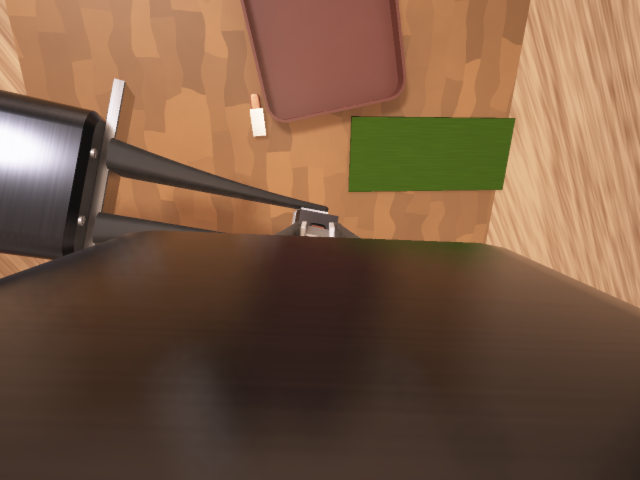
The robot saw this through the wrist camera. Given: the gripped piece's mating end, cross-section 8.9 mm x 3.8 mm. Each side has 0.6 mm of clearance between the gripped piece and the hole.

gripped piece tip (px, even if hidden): (317, 228)
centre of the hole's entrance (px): (317, 227)
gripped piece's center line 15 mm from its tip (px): (317, 233)
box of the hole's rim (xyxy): [308, 222, 325, 232]
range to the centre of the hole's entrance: 20.9 cm
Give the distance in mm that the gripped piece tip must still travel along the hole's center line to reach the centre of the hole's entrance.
Hard to tell from nearly end-on: probably 0 to 19 mm. A side view would settle it.
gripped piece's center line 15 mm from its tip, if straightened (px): (324, 228)
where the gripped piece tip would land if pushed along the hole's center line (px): (317, 228)
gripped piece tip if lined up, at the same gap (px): (317, 227)
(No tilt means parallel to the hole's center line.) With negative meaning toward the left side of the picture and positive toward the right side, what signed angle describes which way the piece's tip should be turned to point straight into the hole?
-14°
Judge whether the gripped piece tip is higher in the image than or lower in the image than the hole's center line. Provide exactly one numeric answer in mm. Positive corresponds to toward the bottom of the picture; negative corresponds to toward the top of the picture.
+0.4
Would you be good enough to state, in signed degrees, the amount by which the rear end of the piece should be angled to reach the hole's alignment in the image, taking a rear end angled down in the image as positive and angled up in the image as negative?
-11°
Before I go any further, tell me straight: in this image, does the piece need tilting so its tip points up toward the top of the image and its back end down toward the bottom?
No
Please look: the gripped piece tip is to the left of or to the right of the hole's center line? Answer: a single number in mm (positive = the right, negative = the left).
-0.1
